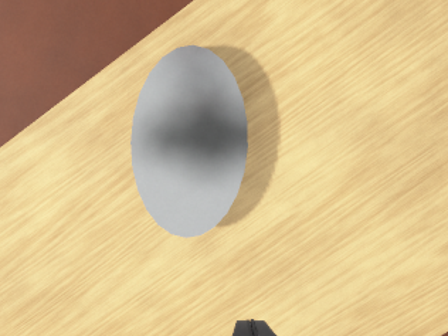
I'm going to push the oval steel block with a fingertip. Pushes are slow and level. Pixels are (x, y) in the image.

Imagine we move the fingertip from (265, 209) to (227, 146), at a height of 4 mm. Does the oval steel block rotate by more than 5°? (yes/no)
yes
